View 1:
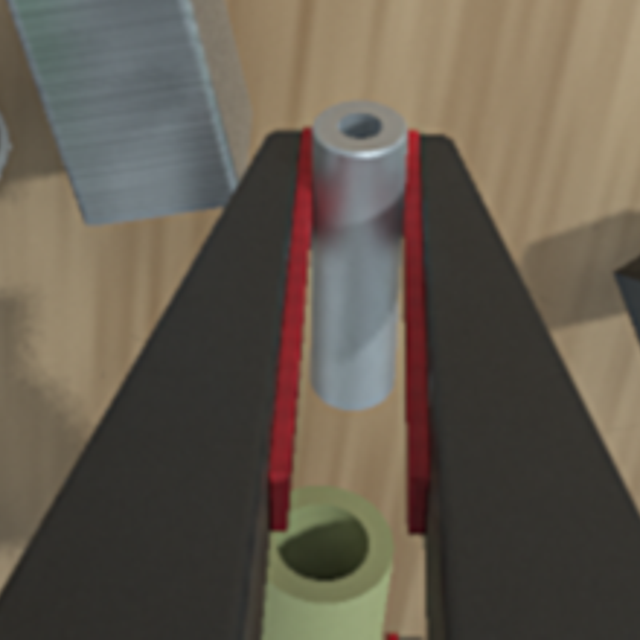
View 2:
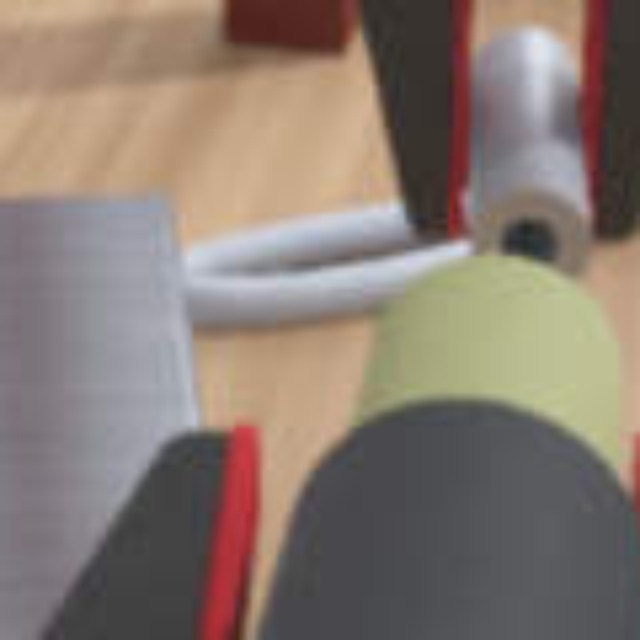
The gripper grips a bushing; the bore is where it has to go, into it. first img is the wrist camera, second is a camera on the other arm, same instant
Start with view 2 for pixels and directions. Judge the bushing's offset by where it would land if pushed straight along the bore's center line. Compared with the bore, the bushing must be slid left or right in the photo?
Left
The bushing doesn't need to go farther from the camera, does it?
No, it doesn't.
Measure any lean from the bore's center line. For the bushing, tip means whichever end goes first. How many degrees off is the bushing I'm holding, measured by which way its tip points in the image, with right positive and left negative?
4°
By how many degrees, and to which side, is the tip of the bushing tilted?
4° to the right
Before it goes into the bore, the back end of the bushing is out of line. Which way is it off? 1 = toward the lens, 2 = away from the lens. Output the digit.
1
